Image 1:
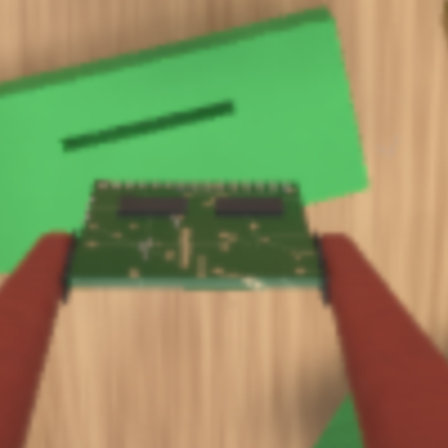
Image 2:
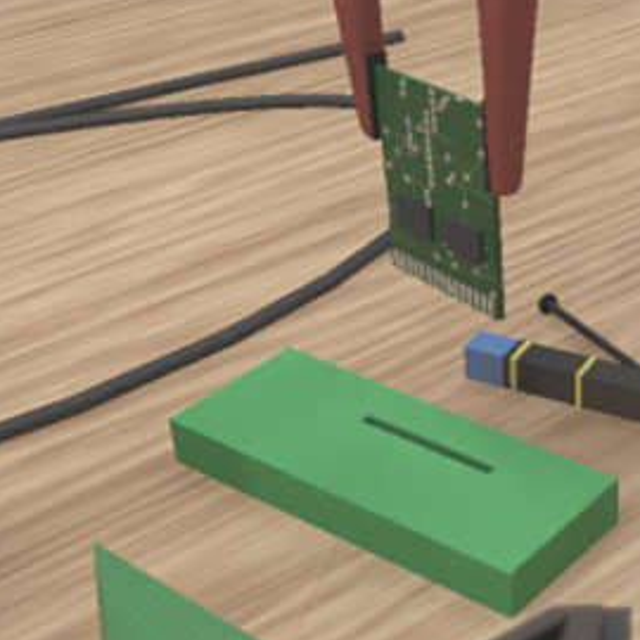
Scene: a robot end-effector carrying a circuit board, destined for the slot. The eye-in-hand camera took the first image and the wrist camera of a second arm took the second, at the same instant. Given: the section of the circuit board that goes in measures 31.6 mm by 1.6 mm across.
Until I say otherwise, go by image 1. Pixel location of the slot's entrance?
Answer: x=147, y=127
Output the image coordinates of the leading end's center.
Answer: x=195, y=185
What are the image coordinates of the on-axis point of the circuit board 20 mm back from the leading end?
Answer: x=195, y=232
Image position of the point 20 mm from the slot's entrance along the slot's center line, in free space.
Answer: x=148, y=163
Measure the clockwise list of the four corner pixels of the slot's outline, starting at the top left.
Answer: x=60, y=140, x=232, y=100, x=235, y=113, x=63, y=152
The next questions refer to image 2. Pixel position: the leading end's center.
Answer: x=447, y=292
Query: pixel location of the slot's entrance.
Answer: x=427, y=442
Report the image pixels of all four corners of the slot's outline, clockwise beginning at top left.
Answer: x=360, y=419, x=369, y=413, x=496, y=466, x=488, y=473
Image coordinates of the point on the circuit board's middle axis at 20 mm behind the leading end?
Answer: x=439, y=188
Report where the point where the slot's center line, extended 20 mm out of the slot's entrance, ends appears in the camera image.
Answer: x=420, y=356
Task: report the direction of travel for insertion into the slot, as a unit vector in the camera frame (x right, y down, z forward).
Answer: [-0.02, 0.81, 0.59]
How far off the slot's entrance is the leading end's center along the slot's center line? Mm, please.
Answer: 36 mm
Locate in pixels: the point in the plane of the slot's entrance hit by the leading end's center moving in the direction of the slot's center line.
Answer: x=457, y=454
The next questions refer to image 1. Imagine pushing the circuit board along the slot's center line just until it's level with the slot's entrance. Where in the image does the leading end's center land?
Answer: x=186, y=115
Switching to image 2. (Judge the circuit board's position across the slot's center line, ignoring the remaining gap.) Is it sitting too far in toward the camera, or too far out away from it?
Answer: Too far in toward the camera
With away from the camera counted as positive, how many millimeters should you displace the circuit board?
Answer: 5 mm
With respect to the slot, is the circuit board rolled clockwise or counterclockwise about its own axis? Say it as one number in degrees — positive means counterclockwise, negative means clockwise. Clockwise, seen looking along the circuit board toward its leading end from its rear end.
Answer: -14
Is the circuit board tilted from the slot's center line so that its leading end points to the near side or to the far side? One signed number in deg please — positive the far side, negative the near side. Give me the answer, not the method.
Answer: -3
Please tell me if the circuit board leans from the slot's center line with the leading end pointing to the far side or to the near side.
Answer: near side
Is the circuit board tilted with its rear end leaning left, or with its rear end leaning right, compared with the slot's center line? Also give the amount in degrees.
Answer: 0°
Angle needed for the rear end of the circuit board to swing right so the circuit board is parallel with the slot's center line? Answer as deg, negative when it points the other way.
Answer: 0
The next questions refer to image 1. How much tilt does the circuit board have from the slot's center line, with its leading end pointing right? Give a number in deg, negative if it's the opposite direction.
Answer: 3
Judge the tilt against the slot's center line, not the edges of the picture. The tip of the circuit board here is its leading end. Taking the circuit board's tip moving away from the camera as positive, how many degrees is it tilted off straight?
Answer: 2°
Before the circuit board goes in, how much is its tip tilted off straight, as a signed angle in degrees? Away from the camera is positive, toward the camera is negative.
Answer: +2°
